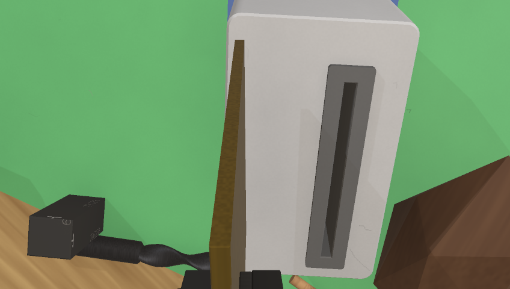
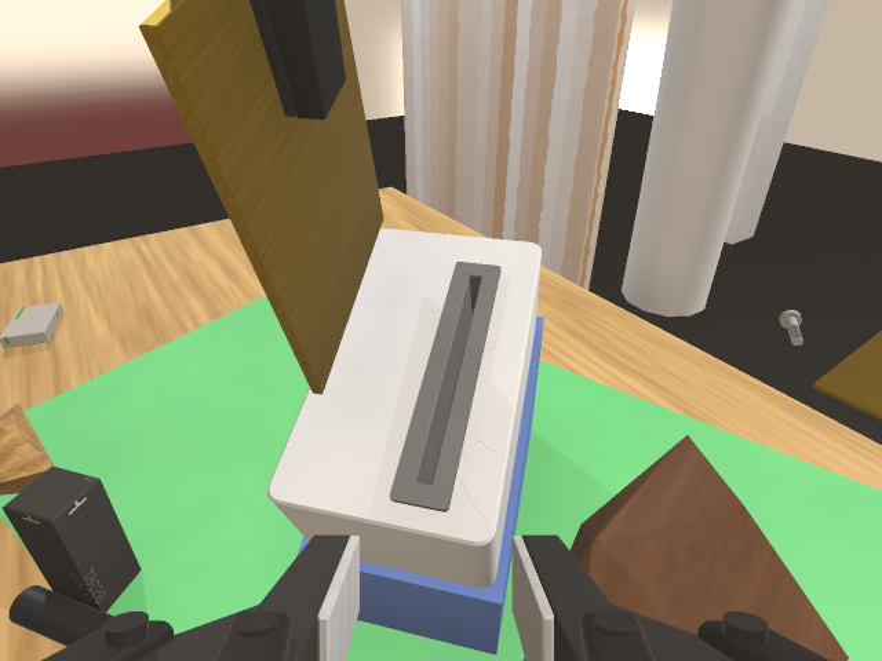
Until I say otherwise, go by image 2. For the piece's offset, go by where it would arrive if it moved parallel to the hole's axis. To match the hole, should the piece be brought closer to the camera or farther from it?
Closer
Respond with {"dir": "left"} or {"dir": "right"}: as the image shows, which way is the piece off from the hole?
{"dir": "left"}
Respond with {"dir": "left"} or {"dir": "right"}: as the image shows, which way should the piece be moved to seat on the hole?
{"dir": "right"}
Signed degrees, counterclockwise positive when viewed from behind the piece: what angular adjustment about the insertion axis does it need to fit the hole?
-2.7
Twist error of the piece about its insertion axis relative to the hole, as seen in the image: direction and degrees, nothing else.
counterclockwise 2.7°
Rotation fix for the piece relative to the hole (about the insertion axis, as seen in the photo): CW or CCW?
CW
